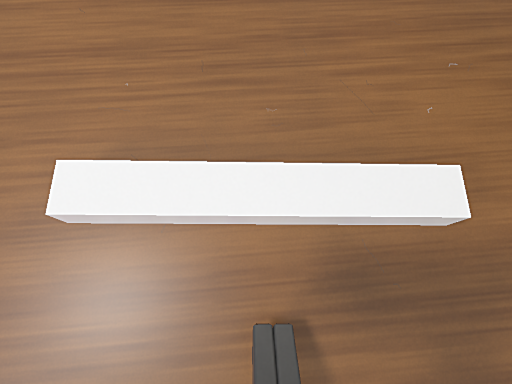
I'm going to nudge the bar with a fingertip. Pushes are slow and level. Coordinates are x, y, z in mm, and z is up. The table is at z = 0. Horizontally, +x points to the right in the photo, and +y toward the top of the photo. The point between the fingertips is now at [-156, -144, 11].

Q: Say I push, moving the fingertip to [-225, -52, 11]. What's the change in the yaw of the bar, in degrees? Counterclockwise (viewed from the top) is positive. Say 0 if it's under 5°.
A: -26
